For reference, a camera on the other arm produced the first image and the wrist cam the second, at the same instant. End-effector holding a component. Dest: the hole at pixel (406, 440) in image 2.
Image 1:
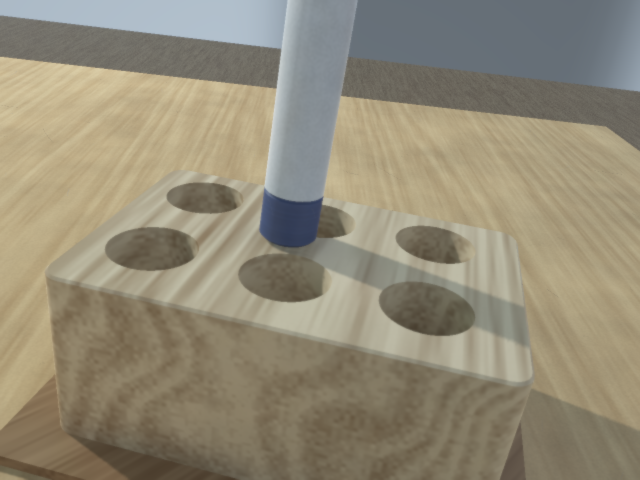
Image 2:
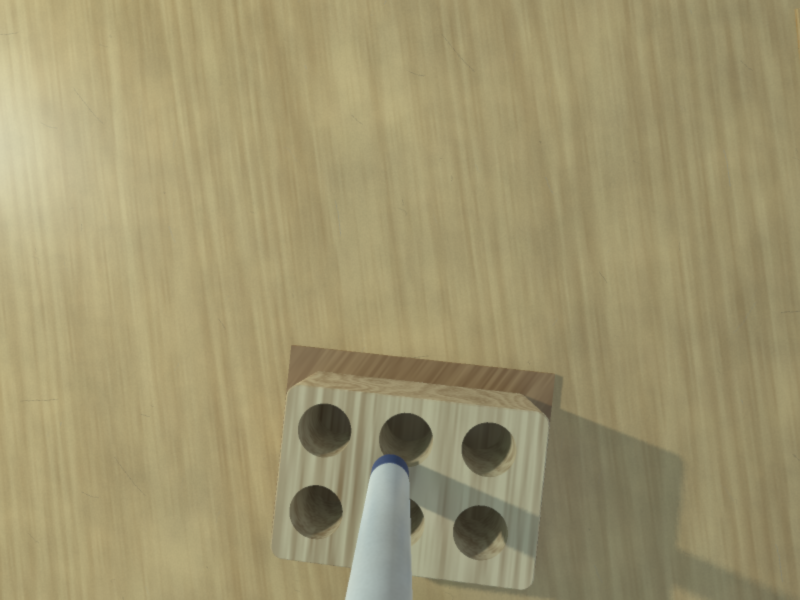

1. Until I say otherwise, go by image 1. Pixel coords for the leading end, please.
(287,235)
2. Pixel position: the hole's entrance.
(317,219)
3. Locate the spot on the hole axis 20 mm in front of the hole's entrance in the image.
(325,157)
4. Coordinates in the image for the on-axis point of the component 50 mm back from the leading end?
(314,55)
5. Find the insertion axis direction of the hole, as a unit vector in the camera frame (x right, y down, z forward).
[-0.12, 0.88, 0.46]
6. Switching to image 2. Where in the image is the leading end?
(390,472)
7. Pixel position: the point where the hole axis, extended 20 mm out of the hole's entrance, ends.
(404,452)
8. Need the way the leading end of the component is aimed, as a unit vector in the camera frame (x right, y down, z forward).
[0.01, 0.02, 1.00]
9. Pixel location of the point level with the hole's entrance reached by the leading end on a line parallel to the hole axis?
(390,472)
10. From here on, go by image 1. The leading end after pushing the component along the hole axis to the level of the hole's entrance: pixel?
(287,236)
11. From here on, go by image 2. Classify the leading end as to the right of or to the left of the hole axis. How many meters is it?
left, 0.0041 m
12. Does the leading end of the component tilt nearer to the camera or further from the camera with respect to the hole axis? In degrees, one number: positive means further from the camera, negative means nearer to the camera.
0.7
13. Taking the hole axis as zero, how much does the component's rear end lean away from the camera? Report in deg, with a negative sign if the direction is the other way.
-0.7
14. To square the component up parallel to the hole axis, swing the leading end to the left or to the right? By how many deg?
right, 2.3°
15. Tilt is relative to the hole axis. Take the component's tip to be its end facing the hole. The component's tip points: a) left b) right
a
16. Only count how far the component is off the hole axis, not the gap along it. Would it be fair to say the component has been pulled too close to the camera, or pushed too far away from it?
pushed
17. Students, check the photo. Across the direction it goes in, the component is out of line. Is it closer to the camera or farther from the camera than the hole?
Farther
